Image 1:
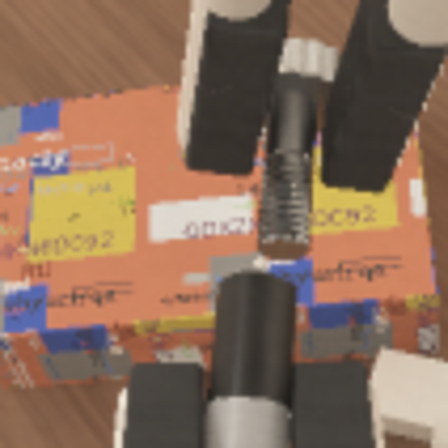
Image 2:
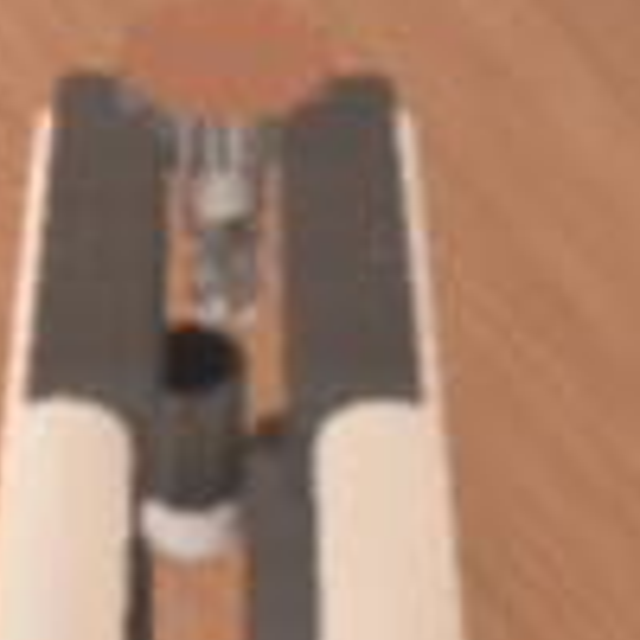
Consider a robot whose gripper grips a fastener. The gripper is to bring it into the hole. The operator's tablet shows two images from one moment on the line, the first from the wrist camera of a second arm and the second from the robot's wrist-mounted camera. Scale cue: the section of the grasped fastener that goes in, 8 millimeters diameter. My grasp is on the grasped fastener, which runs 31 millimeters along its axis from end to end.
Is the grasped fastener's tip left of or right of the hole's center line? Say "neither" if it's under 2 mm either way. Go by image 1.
right
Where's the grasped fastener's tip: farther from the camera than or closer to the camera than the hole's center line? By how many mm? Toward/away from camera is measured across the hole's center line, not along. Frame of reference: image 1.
farther, 2.3 mm
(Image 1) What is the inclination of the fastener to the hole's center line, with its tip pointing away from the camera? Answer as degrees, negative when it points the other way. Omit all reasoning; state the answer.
-0.5
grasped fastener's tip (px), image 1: (282, 250)
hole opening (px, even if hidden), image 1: (258, 286)
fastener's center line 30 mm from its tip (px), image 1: (294, 75)
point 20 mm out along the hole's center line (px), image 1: (268, 161)
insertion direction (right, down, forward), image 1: [-0.07, 0.94, -0.33]
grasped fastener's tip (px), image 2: (224, 297)
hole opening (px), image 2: (190, 359)
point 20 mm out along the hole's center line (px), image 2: (189, 214)
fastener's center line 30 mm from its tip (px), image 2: (225, 58)
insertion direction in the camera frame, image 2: [-0.02, 0.76, 0.65]
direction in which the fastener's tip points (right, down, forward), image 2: [-0.01, 0.77, 0.64]
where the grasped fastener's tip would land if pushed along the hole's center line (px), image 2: (223, 345)
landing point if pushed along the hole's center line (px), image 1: (279, 294)
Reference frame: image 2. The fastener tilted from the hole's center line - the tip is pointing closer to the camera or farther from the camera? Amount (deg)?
closer, 0.5°
